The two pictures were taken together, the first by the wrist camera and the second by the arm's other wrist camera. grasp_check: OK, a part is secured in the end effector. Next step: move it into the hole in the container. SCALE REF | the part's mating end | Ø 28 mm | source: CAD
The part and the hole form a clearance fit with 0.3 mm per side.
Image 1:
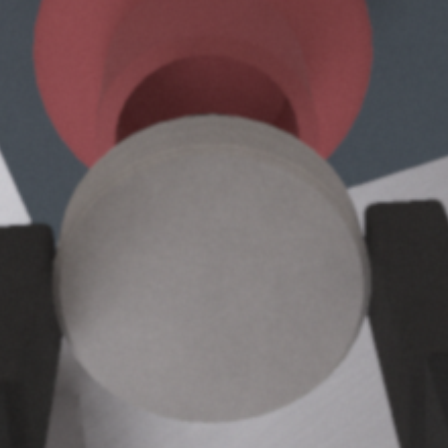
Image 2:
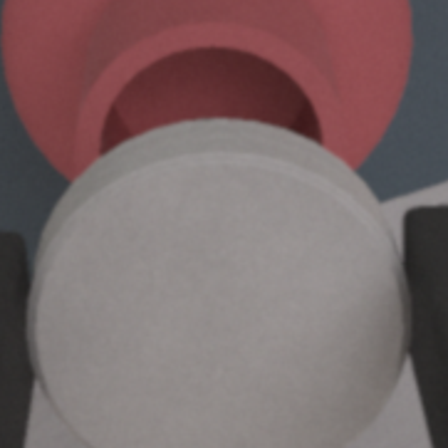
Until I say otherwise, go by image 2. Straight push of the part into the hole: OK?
Yes. It's lined up and straight, so push it straight in.
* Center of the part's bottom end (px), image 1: [209, 193]
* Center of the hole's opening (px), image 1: [207, 142]
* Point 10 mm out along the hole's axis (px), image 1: [208, 168]
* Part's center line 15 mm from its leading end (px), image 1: [211, 241]
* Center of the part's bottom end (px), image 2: [214, 215]
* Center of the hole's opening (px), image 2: [211, 152]
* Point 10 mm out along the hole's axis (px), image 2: [213, 184]
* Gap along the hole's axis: 19 mm
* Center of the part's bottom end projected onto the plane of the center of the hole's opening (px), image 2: [211, 152]
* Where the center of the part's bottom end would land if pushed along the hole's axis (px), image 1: [207, 142]
